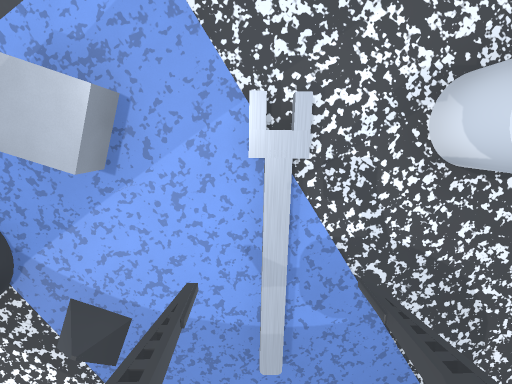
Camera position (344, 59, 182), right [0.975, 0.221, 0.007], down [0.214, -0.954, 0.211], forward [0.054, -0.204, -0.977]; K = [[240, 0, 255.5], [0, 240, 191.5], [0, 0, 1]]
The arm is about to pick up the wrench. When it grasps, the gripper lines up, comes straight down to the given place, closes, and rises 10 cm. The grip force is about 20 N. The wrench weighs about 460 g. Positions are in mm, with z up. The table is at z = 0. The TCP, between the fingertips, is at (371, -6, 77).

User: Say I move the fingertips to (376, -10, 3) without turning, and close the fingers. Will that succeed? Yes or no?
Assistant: Yes

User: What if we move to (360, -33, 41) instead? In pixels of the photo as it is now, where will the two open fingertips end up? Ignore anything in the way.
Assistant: (188, 287) and (306, 285)

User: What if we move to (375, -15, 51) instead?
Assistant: (211, 275) and (341, 272)

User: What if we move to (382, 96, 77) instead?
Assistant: (269, 73) and (461, 69)

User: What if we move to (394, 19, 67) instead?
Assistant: (255, 241) and (406, 237)
